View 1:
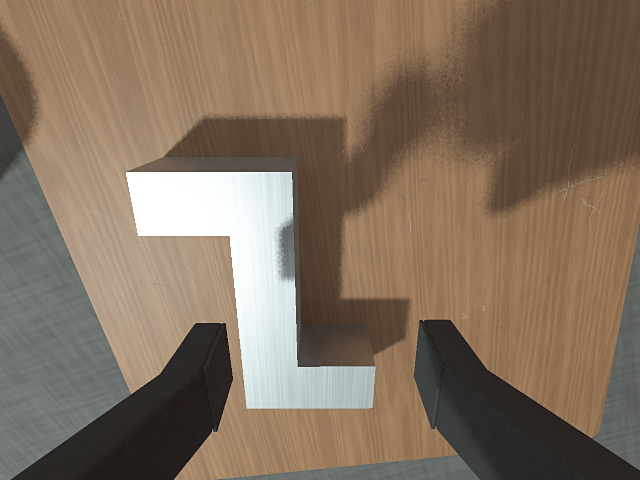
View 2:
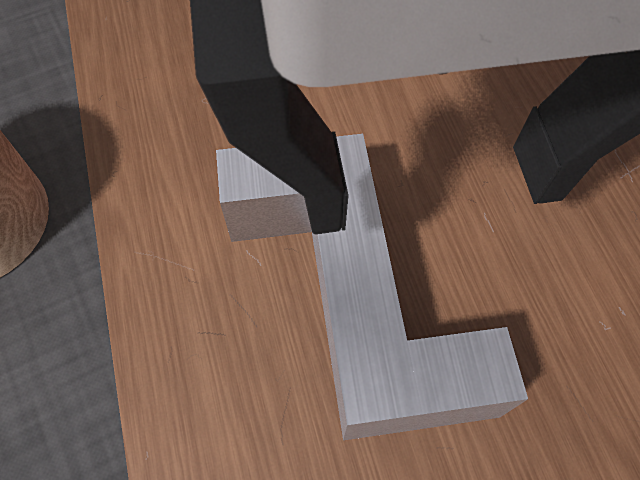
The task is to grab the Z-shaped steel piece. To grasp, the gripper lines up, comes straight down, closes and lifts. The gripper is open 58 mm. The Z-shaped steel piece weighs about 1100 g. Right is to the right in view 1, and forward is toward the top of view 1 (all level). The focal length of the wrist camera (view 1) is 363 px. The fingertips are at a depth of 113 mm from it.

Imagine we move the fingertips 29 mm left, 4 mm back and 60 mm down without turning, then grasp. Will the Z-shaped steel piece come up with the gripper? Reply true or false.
true

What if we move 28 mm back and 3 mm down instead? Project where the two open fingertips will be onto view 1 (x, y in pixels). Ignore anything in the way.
[239, 410] and [406, 408]

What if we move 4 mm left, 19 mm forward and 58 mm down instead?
[246, 229] and [378, 227]

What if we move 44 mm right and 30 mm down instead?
[361, 300] and [511, 298]

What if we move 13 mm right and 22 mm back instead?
[275, 404] and [449, 402]
